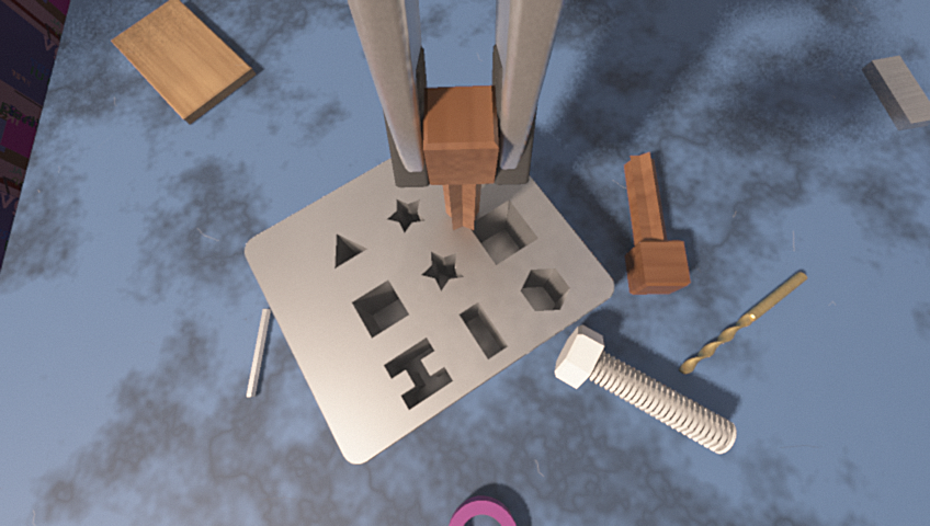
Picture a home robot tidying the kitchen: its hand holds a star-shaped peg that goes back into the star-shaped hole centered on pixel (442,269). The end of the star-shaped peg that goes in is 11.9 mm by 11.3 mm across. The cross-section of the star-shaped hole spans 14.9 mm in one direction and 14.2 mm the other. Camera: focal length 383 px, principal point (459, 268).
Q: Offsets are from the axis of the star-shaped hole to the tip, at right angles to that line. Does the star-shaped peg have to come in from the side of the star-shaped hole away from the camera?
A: Yes
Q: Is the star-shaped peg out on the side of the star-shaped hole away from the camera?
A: Yes
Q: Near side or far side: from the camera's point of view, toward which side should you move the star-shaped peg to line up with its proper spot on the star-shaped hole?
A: Near side
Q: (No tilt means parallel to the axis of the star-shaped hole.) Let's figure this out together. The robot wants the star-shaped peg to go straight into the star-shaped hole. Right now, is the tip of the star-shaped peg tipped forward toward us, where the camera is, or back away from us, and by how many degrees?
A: Back away from us, 1.7 degrees.
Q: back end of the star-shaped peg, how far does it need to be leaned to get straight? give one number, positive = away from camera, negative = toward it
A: +1.7°
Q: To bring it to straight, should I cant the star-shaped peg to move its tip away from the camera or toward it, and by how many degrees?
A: Tip toward the camera, 1.7°
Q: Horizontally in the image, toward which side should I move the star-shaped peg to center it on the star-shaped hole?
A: The left.
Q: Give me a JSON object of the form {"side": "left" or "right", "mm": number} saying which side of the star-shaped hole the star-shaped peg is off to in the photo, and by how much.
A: {"side": "right", "mm": 10.4}
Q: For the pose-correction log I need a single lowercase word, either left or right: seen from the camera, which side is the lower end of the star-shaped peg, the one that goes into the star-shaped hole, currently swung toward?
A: left
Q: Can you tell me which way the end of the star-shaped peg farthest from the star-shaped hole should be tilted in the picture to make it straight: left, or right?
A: Left
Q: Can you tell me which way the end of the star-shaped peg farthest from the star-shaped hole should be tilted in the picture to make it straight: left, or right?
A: Left
